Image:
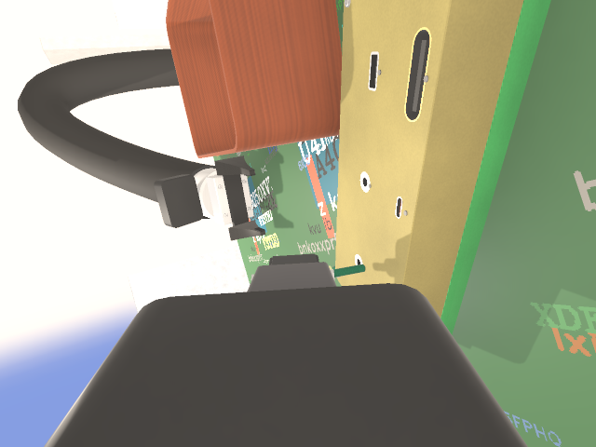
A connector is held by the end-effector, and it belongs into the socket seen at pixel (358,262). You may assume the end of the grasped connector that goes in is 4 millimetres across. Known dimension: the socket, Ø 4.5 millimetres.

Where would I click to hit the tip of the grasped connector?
(364, 267)

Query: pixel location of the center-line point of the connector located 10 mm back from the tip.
(346, 271)

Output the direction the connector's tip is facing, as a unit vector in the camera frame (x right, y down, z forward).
[0.97, -0.14, 0.22]

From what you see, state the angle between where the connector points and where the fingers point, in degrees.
77

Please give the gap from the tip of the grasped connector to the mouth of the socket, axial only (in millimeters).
4

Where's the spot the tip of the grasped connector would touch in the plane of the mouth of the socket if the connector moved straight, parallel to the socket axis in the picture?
(371, 266)

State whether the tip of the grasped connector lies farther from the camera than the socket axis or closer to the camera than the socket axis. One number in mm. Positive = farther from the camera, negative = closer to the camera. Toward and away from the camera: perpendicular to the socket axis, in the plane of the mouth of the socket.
-14

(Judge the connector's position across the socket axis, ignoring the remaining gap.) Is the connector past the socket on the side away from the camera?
No

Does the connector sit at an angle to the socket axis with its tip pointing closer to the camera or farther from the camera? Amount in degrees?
1° closer
